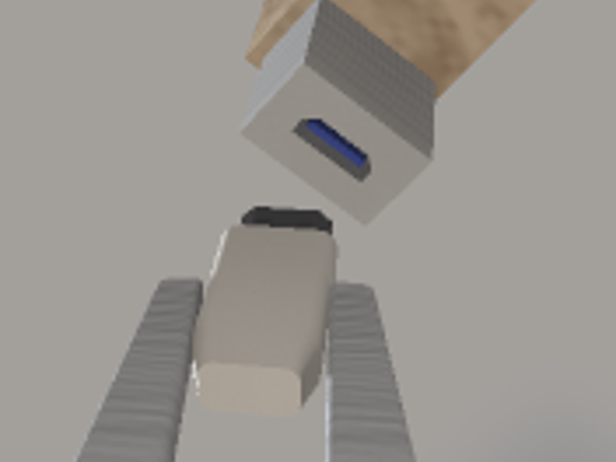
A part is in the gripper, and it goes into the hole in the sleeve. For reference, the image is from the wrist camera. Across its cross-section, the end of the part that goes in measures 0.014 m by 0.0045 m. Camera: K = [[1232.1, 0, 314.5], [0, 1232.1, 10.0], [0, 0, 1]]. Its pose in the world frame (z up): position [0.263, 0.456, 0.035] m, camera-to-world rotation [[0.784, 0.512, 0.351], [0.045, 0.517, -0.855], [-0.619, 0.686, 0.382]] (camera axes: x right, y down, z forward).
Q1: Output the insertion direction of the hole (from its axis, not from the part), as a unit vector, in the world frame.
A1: [0.19, -0.98, 0.00]
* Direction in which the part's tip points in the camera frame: [0.11, -0.41, 0.91]
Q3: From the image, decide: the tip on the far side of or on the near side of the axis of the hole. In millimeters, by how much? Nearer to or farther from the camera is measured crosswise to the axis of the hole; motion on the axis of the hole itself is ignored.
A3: Far side, 9.0 mm
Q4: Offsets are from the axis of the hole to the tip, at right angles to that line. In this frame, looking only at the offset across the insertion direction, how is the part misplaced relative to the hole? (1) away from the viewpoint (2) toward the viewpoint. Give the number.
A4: 1
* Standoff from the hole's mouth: 9.2 mm
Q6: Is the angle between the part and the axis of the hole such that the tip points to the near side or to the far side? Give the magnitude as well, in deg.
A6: 0 degrees
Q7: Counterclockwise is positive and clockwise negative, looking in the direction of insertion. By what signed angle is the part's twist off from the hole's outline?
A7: +38°
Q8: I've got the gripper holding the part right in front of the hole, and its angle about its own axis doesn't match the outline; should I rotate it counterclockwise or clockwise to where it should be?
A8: Rotate it 38° clockwise.
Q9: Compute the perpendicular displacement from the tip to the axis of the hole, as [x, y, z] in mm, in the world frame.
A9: [0.1, 0.0, -10.3]
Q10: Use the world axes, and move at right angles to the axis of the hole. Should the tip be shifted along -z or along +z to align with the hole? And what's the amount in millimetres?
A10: -z, 10.3 mm
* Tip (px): (287, 219)
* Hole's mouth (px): (335, 147)
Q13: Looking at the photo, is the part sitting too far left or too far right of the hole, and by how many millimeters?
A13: Too far left, 5.1 mm
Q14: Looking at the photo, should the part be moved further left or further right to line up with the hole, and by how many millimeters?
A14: Further right, 5.1 mm
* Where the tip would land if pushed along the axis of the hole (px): (295, 187)
